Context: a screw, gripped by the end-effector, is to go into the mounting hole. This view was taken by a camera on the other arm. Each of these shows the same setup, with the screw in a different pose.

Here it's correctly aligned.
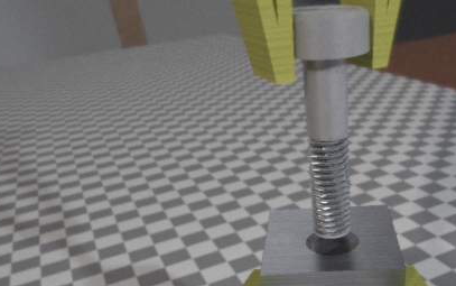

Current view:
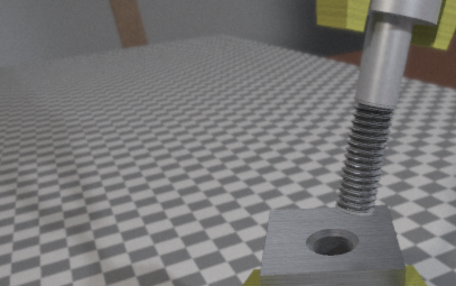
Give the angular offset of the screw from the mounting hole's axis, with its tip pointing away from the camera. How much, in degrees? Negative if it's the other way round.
-9

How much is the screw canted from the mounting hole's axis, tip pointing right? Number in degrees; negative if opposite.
-12

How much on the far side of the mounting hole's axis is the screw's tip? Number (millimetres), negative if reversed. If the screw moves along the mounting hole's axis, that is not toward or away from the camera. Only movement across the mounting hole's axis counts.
-2.8
